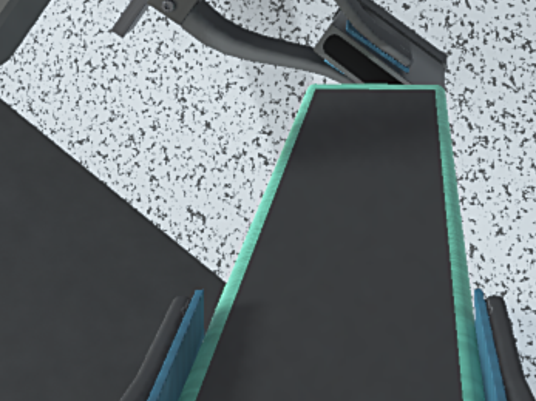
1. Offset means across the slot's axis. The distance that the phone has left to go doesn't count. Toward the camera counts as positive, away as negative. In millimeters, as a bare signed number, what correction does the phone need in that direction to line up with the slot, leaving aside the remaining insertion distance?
-1
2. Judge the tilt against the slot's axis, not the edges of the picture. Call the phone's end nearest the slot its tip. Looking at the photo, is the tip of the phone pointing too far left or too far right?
It's pointing too far left.
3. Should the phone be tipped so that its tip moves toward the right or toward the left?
Its tip should move toward the right.
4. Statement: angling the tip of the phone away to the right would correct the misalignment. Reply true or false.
true
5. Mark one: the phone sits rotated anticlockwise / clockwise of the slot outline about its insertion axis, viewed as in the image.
anticlockwise
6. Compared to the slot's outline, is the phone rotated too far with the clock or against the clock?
against
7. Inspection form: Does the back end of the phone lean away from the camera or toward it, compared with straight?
The back end leans 3° away from the camera.
